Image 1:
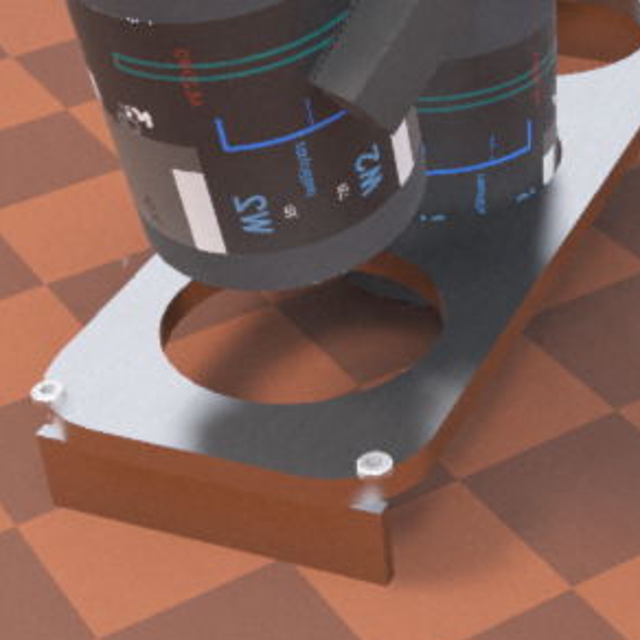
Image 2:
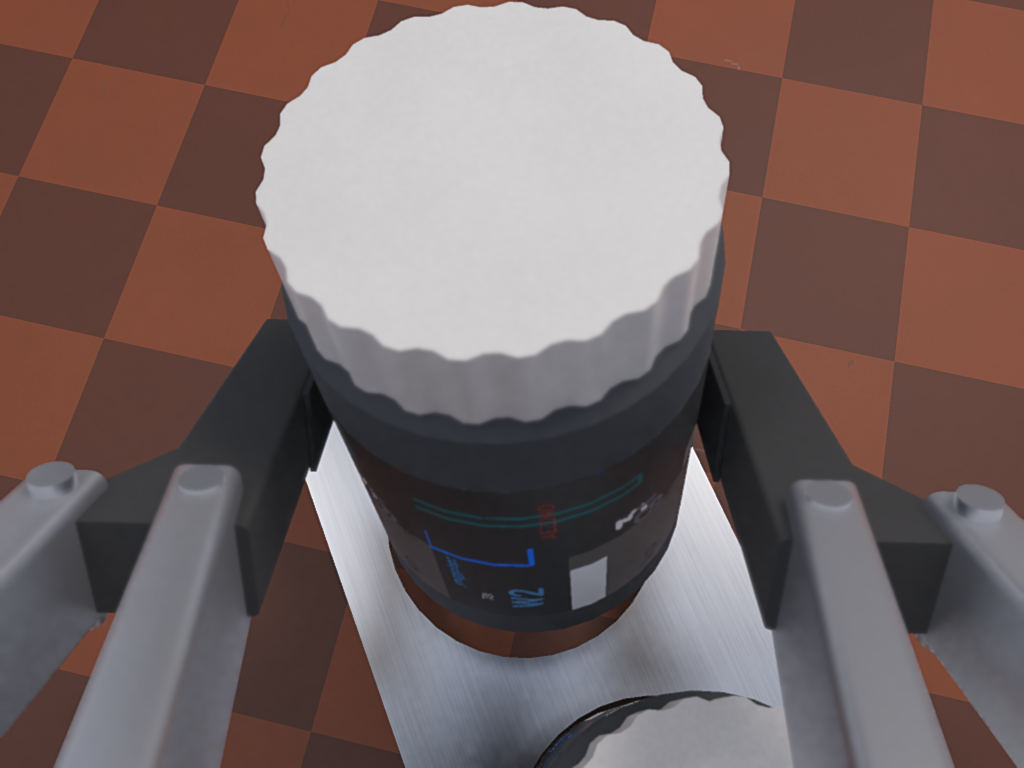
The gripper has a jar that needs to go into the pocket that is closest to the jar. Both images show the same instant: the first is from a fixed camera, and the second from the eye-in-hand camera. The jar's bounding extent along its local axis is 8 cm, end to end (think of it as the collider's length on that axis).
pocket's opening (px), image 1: (302, 317)
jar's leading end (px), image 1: (285, 198)
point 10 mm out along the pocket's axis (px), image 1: (296, 270)
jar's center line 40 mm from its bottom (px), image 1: (235, 4)
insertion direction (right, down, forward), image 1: [0.04, 0.76, 0.64]
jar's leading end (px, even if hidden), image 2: (531, 491)
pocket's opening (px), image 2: (522, 518)
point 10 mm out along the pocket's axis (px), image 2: (523, 506)
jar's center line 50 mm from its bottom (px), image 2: (510, 327)
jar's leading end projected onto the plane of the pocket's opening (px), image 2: (528, 520)
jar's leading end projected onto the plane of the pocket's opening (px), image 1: (300, 314)

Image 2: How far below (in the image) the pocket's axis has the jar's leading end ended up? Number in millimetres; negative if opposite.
0

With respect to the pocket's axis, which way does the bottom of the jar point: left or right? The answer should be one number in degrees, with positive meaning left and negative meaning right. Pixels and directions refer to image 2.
-4

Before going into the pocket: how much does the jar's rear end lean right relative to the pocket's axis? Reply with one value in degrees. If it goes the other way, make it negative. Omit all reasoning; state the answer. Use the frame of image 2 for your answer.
-4

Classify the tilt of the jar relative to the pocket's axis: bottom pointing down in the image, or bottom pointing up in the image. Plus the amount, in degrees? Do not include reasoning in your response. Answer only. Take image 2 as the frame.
down, 11 degrees

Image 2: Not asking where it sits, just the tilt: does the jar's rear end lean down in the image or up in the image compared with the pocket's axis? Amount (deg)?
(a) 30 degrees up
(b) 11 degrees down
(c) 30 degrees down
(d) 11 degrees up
d

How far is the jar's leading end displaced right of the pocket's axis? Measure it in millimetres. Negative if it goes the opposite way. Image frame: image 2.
1

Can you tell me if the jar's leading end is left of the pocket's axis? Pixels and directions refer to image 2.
no

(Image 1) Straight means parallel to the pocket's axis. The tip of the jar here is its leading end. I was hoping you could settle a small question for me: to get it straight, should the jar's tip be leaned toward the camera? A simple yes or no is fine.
Yes
